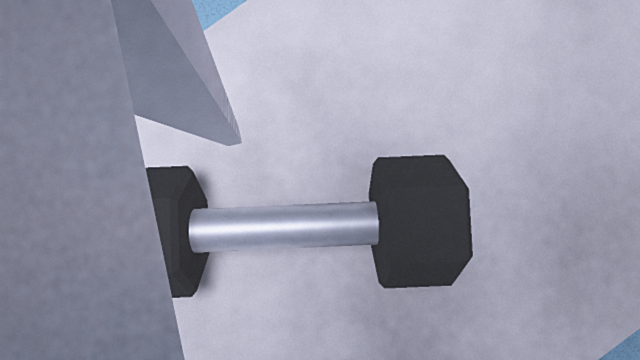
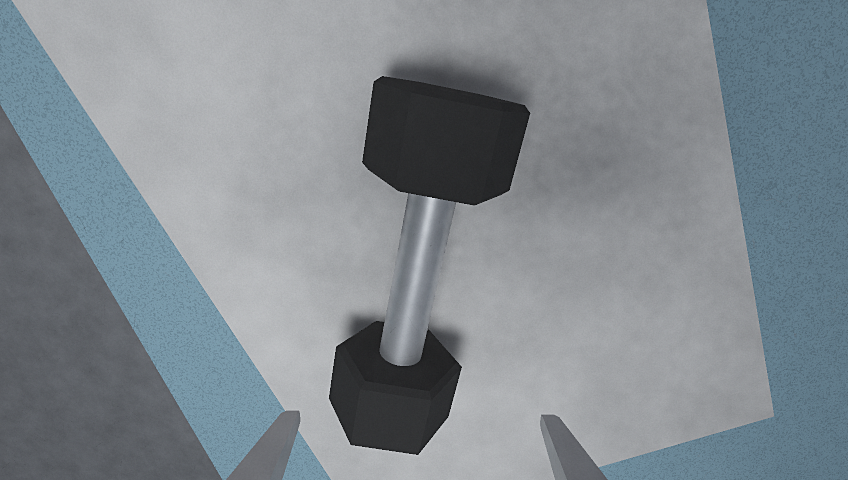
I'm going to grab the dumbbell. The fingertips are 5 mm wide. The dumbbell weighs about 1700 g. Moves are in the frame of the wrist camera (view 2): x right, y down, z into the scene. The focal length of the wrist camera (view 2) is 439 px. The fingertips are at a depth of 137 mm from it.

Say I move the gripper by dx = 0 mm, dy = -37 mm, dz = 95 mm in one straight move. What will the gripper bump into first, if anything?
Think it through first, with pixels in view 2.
Path of the gripper's tip: (420, 417) to (422, 275)
Height above the table: 133 mm to 31 mm
Nothing is in the way.
Answer: Nothing
